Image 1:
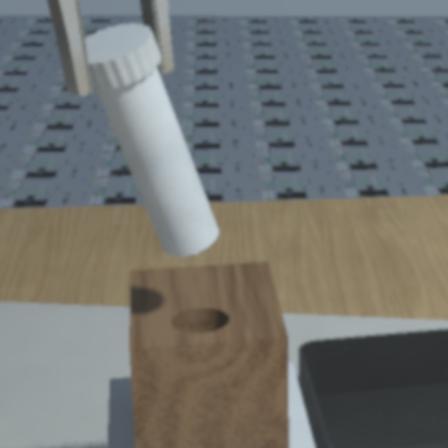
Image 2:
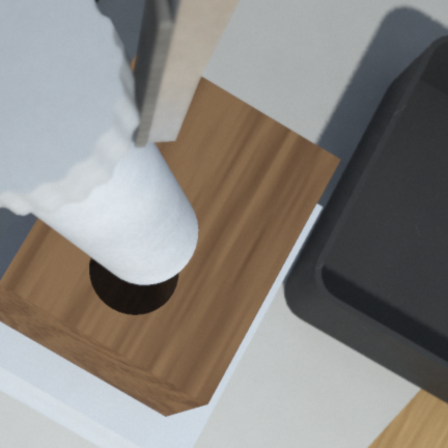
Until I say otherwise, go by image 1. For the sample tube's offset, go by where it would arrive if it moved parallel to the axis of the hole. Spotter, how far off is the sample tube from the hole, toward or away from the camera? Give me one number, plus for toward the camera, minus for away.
+1 mm
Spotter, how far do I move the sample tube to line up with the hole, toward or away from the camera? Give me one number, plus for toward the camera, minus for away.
-1 mm
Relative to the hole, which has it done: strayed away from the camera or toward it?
toward
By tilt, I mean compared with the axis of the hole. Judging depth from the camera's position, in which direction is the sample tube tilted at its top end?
Toward the camera's position
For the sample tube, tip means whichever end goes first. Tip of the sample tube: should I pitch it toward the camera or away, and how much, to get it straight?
Toward, 13°
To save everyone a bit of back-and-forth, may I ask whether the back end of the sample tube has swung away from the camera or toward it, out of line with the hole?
Toward
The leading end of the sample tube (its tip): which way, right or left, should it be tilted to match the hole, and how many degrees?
Left, 16°
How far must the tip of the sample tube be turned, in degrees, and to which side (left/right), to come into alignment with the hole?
16 degrees, left
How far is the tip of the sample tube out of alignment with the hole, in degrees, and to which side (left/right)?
16 degrees, right
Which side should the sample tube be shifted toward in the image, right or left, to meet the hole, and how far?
Right, 2 mm
